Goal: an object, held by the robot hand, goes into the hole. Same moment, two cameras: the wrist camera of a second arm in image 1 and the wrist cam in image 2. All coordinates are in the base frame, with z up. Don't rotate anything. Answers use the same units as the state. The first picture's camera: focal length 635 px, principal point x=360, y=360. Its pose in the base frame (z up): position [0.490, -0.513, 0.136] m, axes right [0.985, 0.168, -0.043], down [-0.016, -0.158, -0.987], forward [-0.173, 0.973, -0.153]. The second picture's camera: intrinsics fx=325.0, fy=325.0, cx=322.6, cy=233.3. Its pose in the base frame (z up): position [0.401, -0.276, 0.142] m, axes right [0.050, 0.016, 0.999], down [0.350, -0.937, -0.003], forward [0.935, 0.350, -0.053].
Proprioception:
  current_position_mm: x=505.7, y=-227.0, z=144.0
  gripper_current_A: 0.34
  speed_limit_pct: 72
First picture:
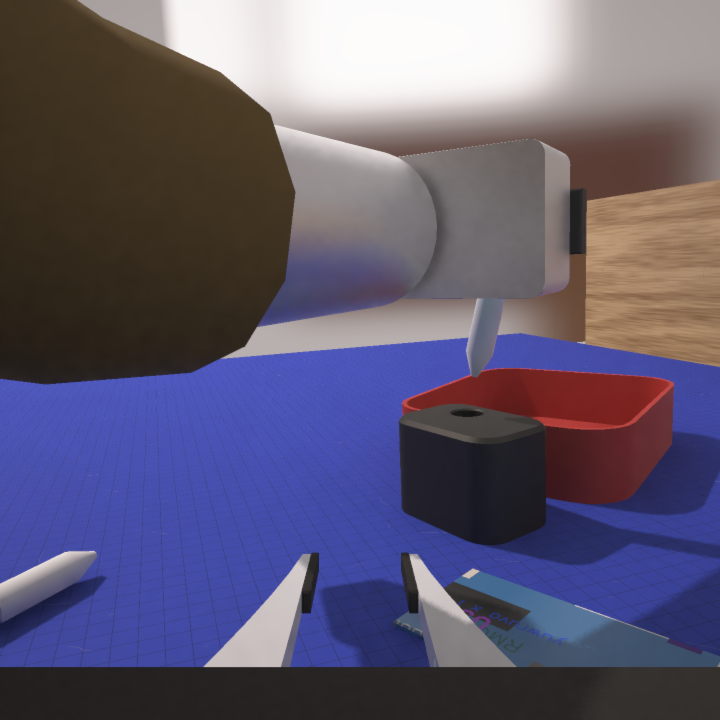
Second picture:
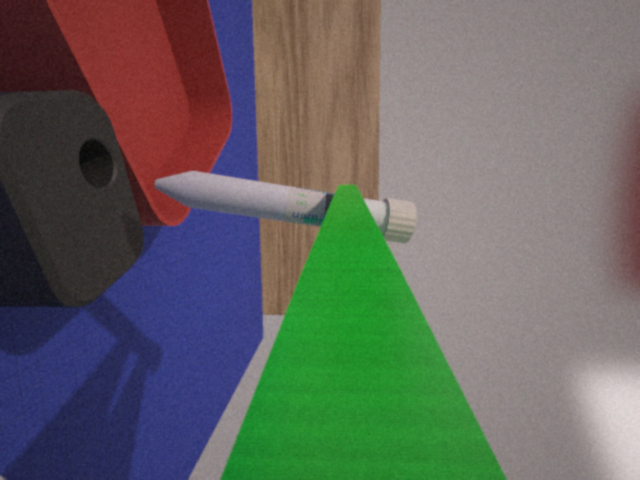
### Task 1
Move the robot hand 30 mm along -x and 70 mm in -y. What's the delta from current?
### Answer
x=-30.0, y=-70.0, z=0.0

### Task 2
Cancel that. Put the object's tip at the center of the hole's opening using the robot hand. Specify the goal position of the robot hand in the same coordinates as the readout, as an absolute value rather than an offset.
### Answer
x=502.3, y=-221.4, z=125.7
